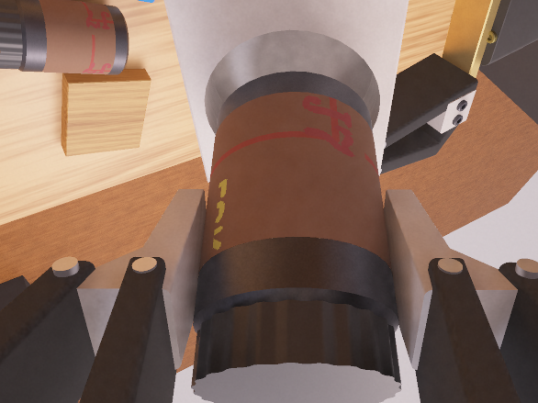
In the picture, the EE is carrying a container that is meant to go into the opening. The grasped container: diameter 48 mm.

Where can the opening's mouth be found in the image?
(292, 110)

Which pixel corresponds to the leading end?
(293, 127)

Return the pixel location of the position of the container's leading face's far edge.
(293, 170)

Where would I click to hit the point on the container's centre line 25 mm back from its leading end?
(294, 192)

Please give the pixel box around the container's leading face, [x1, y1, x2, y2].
[223, 72, 364, 170]

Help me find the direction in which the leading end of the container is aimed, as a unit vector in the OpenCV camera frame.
[0.00, -0.82, 0.57]

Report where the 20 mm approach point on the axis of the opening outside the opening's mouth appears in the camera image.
(292, 155)

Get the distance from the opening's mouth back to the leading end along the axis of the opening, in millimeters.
4

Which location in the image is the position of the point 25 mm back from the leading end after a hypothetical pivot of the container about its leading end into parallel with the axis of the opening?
(294, 186)

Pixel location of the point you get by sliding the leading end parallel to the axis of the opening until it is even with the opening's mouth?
(293, 120)

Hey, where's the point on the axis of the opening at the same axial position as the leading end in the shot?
(292, 118)

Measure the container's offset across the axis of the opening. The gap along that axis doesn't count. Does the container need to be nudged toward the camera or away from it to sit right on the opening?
Toward it

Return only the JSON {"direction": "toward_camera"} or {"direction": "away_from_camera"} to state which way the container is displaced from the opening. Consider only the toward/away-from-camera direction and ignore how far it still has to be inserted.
{"direction": "away_from_camera"}

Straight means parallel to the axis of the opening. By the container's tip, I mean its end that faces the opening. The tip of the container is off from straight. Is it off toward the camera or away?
toward

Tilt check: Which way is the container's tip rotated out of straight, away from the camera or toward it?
The tip is rotated 6° toward the camera.
